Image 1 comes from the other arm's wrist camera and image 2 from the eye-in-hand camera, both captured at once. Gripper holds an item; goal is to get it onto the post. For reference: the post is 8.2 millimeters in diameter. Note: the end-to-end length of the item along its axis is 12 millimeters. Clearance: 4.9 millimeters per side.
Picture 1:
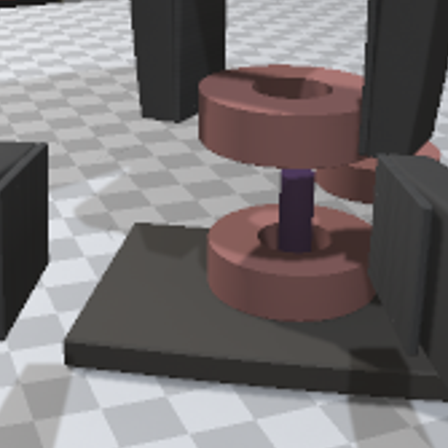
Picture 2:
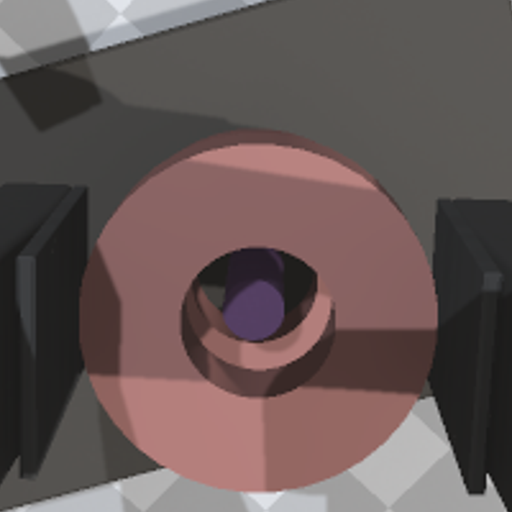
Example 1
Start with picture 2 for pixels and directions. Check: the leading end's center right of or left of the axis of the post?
Right
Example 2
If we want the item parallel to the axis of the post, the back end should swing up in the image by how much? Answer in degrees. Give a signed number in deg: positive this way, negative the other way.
0
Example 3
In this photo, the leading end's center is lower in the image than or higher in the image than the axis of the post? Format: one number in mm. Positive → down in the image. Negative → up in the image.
-4
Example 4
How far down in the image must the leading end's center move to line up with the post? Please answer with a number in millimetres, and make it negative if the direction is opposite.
+4
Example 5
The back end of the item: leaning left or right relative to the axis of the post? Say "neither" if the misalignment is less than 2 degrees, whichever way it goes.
neither
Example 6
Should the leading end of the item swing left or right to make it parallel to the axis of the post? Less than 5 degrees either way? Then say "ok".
ok
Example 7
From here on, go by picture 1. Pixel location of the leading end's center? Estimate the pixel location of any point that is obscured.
[290, 137]
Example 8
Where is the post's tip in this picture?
[297, 173]
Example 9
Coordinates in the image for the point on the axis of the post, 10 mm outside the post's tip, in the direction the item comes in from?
[299, 132]
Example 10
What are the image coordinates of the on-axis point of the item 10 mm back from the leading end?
[292, 95]
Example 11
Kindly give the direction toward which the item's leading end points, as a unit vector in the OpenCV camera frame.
[-0.01, 0.92, 0.38]
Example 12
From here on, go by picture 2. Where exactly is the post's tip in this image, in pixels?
[253, 310]
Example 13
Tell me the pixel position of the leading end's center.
[258, 299]
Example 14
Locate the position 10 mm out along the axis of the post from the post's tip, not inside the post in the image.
[252, 329]
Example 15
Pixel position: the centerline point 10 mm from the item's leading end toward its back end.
[258, 319]
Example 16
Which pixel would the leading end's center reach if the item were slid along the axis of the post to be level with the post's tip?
[259, 282]
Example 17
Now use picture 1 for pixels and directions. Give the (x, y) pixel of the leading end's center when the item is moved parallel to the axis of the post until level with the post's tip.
[289, 177]
